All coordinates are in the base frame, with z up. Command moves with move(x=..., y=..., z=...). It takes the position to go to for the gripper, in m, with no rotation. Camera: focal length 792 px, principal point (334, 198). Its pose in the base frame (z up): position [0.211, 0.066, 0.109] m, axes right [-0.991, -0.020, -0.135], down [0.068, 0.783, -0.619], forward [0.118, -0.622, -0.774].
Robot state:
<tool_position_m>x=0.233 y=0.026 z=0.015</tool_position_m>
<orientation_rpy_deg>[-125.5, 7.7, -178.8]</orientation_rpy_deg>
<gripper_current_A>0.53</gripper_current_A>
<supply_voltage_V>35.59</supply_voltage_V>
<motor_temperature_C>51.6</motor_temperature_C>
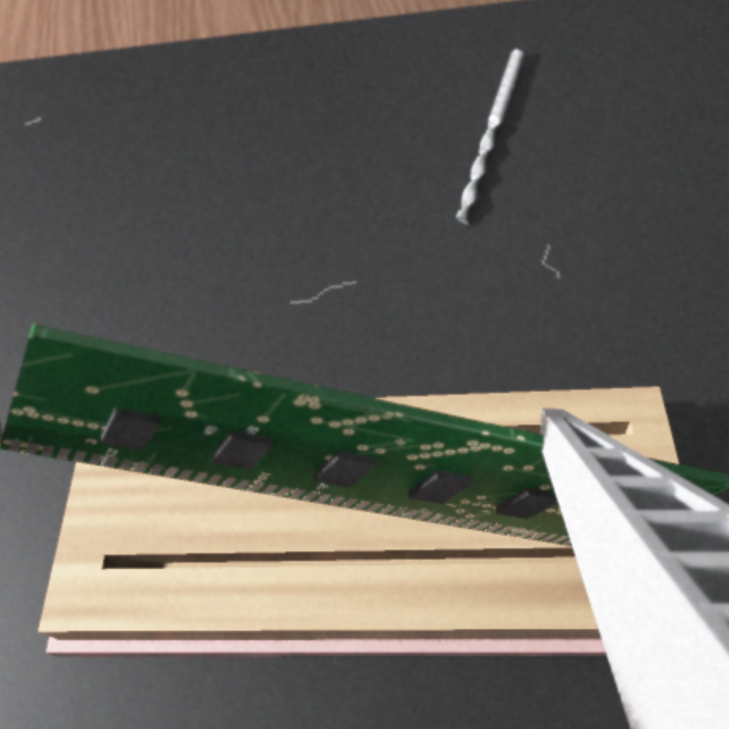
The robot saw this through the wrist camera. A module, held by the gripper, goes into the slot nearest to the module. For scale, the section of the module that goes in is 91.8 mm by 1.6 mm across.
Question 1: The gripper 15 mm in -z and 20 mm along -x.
move(x=0.213, y=0.026, z=0.000)
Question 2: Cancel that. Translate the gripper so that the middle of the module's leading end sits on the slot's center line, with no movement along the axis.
move(x=0.230, y=0.028, z=0.015)
